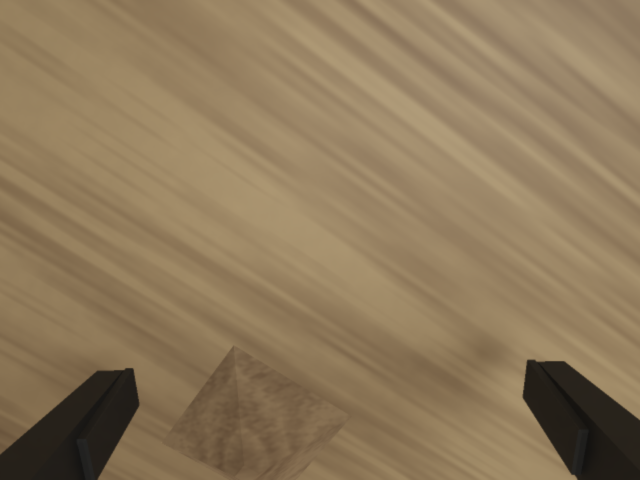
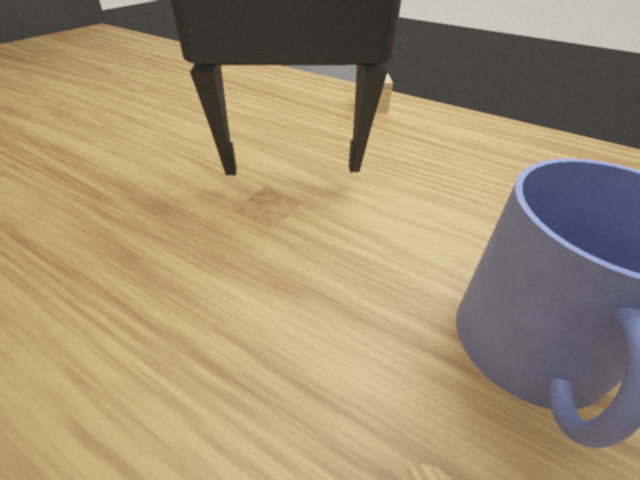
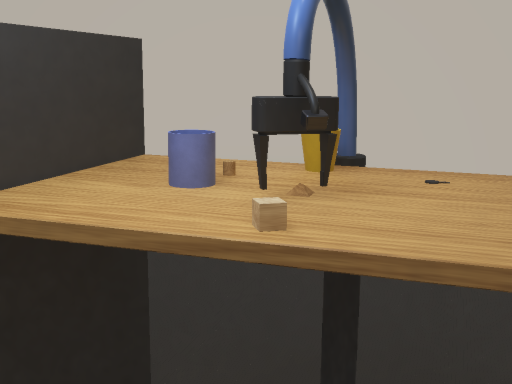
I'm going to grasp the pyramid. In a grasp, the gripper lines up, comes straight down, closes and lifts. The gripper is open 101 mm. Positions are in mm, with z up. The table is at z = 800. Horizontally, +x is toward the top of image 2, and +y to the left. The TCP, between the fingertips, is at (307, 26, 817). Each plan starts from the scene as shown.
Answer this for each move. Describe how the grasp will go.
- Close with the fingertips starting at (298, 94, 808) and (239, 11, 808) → It slips out of the fingers as they lift.
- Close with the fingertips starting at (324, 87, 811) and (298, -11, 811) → The fingers miss it, and close on air.
